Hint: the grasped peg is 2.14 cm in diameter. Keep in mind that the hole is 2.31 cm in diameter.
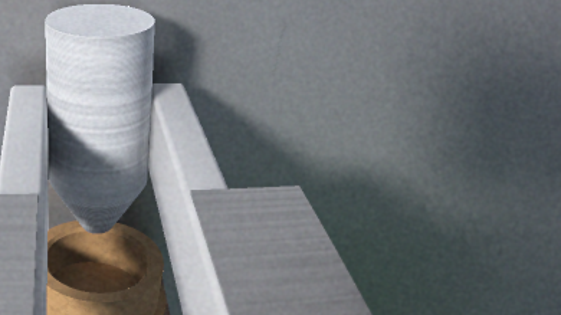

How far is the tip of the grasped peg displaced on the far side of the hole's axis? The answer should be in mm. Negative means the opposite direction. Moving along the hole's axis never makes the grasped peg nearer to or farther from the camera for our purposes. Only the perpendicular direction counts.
4.9
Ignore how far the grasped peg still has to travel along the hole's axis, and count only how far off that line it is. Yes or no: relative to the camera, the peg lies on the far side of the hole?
Yes
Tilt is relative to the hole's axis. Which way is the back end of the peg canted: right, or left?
It's canted left.
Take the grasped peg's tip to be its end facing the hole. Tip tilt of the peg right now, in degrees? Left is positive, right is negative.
-3°
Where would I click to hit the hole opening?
(96, 257)
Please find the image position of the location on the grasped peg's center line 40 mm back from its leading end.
(99, 60)
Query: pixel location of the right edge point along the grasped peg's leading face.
(112, 225)
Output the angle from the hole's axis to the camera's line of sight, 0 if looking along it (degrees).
52 degrees
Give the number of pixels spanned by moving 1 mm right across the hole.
4.4
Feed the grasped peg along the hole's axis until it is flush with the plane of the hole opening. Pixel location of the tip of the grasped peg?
(95, 244)
